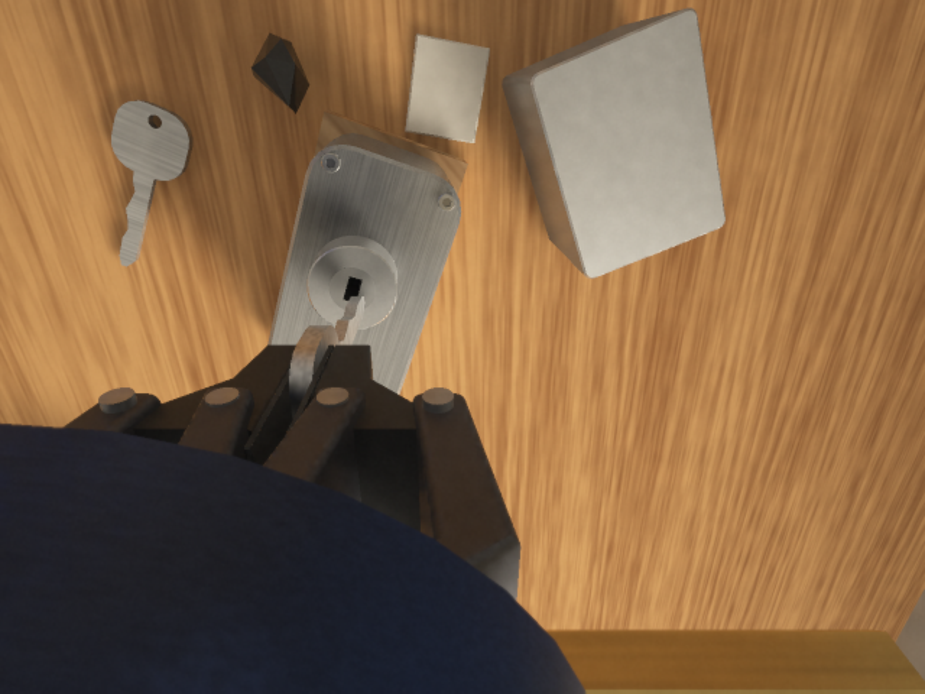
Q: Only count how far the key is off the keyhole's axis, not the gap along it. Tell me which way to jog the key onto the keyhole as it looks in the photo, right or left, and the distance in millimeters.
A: Left, 2 millimeters
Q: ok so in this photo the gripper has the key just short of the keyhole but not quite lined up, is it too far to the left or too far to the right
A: too far to the right
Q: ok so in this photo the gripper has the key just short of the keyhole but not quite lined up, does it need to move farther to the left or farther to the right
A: farther to the left
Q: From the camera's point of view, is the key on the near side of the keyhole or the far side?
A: The far side.
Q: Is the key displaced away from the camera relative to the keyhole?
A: Yes
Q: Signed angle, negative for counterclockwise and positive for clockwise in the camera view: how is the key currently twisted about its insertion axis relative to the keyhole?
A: -20°
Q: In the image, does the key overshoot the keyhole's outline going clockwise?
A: No.
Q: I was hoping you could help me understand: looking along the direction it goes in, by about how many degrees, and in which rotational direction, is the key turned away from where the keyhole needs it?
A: 20° counterclockwise
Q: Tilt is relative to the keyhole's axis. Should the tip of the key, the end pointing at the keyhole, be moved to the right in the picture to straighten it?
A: No
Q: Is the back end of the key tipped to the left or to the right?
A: left
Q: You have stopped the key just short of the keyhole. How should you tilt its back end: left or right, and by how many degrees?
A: Right, 6°
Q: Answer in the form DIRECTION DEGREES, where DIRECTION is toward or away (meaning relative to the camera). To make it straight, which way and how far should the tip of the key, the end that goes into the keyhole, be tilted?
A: away 2
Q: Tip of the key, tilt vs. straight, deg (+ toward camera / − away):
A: 2°
